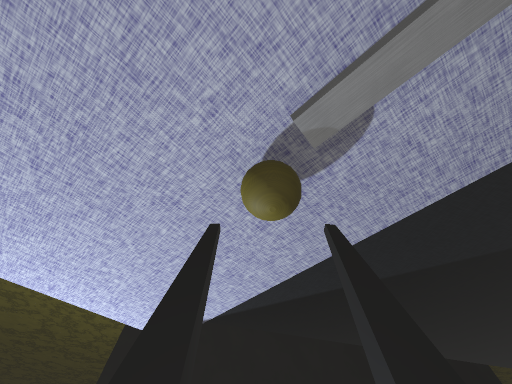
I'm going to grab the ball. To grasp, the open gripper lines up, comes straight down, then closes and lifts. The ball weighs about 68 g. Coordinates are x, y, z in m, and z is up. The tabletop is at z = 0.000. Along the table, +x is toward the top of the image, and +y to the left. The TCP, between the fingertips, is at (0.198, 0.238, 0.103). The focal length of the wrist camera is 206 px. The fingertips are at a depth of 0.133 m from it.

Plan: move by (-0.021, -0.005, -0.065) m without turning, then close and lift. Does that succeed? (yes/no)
yes
